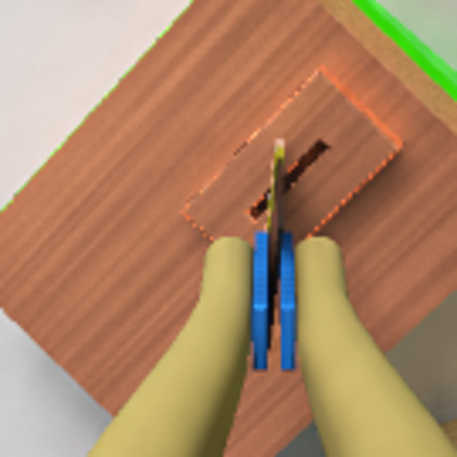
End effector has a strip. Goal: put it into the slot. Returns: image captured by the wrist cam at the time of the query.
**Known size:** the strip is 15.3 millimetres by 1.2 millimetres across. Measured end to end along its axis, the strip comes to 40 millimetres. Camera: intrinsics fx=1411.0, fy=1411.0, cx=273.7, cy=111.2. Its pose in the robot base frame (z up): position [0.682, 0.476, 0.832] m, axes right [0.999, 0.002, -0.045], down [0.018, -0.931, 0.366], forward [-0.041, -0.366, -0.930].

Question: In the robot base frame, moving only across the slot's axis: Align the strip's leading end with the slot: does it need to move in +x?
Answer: Yes
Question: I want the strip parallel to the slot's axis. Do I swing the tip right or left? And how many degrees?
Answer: Right, 12°
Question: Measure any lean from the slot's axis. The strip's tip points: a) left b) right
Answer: a
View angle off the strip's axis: 17°
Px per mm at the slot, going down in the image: 6.6
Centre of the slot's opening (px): [287, 181]
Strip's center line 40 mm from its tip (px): [274, 288]
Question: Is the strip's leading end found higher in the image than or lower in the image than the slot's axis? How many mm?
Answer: Lower, 1.3 mm
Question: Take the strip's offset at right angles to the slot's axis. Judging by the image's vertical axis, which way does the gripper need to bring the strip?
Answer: Up
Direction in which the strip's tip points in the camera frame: [0.00, -0.24, 0.97]
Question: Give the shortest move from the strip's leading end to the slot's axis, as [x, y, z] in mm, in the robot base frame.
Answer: [1.8, 1.3, 0.1]
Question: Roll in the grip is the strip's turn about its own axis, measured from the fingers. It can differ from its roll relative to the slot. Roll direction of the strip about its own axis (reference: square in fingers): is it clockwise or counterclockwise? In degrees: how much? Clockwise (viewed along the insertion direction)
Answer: Clockwise, 6°
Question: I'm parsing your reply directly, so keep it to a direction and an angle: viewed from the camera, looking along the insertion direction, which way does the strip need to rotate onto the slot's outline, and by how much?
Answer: clockwise 37°
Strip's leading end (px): [274, 190]
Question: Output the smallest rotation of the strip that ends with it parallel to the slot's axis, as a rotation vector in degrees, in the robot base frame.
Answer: [0, -12, 2]
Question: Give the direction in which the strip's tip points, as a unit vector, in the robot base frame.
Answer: [-0.04, -0.14, -0.99]
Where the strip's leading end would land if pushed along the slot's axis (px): [274, 189]
